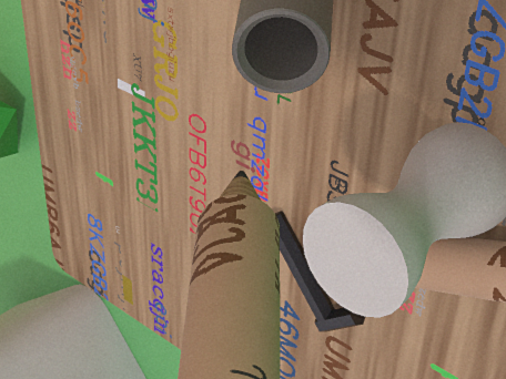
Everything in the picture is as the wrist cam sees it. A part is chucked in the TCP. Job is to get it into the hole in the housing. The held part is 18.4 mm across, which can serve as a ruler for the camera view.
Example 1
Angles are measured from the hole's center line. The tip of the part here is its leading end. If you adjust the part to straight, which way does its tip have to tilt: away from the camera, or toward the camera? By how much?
Toward the camera, 10 degrees
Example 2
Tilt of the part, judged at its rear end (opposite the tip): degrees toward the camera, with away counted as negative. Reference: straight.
10°
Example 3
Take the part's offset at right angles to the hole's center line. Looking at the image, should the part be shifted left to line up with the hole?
No
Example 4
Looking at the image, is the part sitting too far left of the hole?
Yes
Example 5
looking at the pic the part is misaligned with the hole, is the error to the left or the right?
to the left
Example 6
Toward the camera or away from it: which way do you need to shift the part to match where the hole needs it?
Toward
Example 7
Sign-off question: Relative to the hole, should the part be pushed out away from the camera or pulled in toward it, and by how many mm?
In toward the camera, 11.0 mm
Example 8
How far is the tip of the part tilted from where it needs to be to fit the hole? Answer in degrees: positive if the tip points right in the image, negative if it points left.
-3°
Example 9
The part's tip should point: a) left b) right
b
